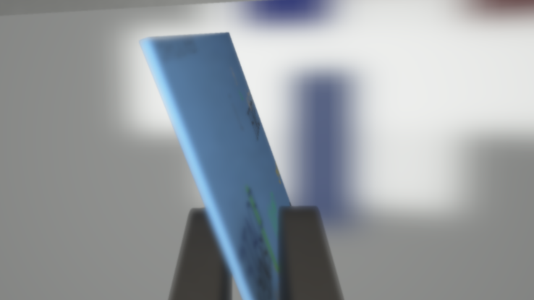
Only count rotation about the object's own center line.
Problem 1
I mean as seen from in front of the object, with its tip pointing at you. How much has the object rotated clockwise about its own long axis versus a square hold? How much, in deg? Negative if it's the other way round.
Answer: 19
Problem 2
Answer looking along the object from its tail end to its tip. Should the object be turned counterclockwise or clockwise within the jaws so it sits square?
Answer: clockwise
